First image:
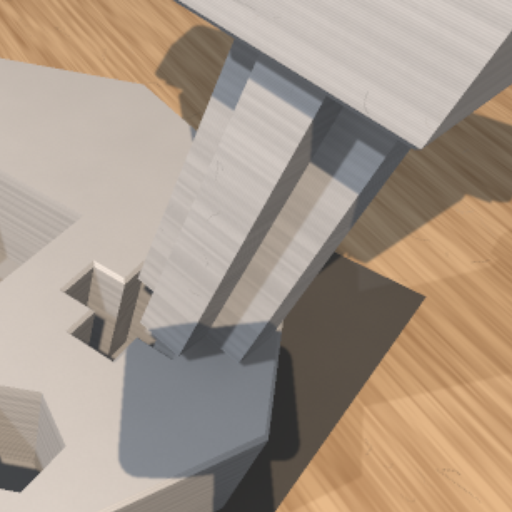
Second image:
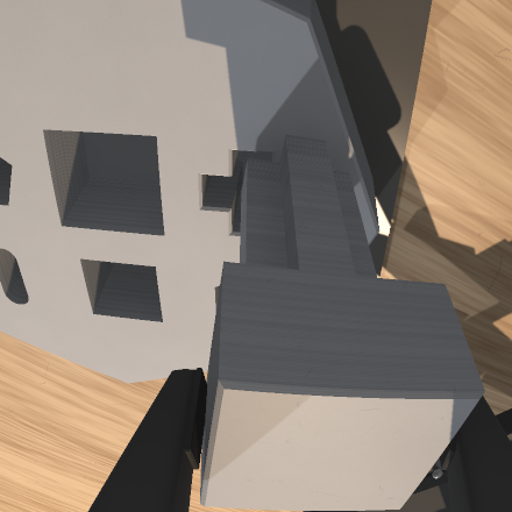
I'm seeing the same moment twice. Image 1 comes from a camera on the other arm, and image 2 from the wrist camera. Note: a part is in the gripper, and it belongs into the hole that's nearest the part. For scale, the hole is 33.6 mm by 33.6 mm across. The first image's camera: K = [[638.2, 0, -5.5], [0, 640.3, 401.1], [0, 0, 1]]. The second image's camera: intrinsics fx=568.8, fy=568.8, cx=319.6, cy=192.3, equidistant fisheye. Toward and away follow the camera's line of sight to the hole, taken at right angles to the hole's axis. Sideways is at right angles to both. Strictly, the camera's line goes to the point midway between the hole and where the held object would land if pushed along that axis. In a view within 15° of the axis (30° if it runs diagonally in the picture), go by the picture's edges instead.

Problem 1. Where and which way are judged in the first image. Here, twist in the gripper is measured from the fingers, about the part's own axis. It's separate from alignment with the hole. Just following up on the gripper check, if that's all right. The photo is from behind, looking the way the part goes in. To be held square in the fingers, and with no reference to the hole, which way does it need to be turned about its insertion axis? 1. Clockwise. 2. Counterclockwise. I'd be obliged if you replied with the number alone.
2

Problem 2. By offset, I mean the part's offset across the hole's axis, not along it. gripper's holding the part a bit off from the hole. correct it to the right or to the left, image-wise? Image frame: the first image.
to the left

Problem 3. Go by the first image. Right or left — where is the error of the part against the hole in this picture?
Right

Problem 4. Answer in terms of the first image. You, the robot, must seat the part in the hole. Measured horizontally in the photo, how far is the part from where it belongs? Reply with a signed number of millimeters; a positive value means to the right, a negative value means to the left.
+17 mm

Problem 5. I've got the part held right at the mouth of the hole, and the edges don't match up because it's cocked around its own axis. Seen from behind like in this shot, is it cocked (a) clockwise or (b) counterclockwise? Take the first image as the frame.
a

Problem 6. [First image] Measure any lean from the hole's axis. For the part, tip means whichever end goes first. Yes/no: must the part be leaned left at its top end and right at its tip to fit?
yes

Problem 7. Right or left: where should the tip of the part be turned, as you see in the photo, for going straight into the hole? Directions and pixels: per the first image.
right

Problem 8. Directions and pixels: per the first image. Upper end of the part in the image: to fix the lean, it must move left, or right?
left
